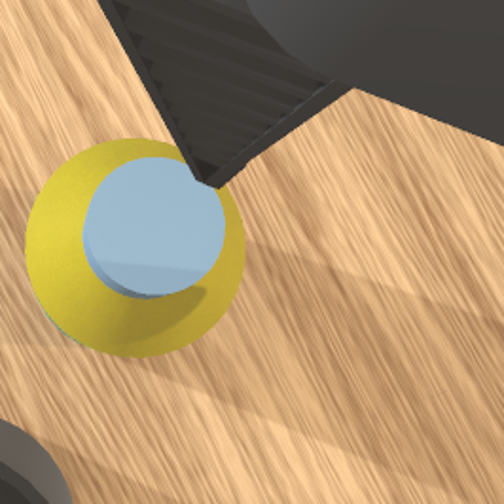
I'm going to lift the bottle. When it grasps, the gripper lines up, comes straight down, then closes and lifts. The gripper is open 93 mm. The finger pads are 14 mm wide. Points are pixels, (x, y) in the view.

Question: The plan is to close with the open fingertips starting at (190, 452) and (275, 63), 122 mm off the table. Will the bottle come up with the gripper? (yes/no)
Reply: no
